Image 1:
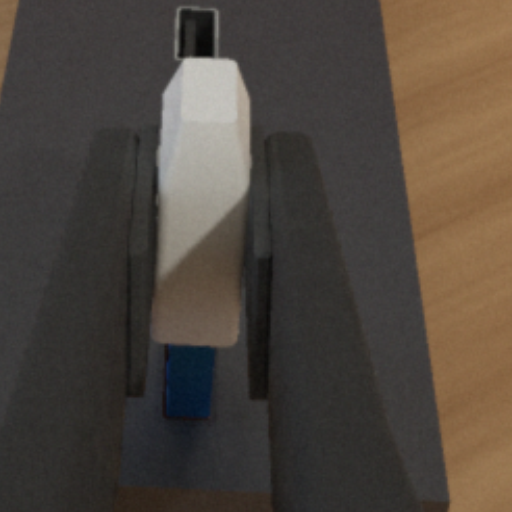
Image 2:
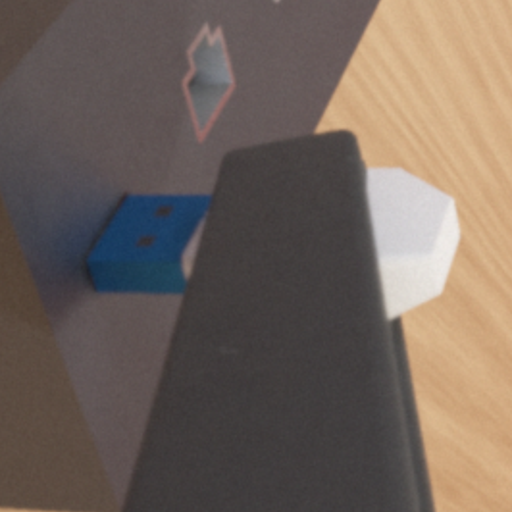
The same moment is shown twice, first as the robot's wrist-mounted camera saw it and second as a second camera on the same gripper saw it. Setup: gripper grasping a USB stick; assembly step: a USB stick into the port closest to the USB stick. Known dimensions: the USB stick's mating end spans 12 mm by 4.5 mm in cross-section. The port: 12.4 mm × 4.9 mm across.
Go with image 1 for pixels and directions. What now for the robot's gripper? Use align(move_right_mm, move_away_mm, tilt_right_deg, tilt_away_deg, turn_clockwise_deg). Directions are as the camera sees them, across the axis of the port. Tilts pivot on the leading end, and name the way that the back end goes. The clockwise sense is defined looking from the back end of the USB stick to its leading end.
align(-0.2, 0.1, 0, 0, 0)
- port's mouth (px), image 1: (187, 376)
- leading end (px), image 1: (188, 376)
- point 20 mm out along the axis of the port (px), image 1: (196, 230)
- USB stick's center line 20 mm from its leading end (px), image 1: (199, 229)
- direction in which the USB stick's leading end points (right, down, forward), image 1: [-0.05, 0.83, 0.56]
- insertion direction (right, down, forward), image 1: [-0.05, 0.83, 0.56]
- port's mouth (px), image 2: (110, 240)
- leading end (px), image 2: (112, 242)
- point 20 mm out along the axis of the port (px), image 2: (285, 241)
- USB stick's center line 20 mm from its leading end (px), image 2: (286, 244)
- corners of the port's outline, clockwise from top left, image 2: (126, 188), (137, 225), (94, 295), (81, 257)
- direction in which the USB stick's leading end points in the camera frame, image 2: [-0.94, 0.01, 0.33]
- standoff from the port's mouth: 0.2 mm
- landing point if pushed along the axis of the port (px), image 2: (110, 242)
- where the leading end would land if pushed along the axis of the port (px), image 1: (188, 377)
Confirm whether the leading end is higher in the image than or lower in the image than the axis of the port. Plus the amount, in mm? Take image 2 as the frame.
0.2 mm lower
